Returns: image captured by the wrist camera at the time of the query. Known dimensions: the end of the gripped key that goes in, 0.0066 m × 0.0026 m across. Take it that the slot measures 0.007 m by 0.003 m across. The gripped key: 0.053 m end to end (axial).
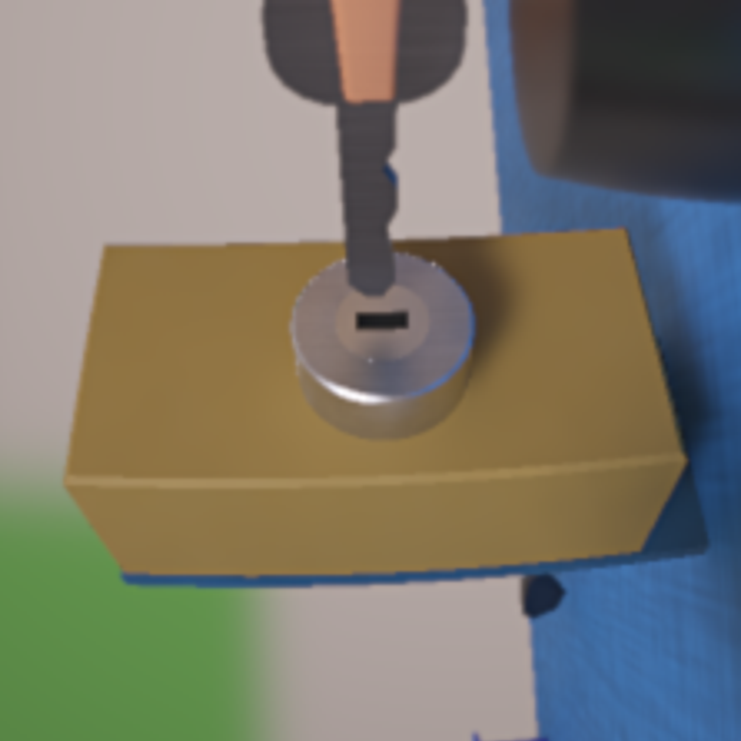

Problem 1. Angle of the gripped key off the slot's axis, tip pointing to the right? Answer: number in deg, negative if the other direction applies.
0
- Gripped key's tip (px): (374, 289)
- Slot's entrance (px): (382, 321)
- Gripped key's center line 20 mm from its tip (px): (370, 183)
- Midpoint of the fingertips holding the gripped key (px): (369, 58)
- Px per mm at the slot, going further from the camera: 6.1
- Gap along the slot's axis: 7.2 mm
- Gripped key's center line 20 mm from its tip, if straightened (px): (370, 183)
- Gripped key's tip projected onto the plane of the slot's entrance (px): (376, 321)
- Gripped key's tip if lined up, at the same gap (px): (381, 289)
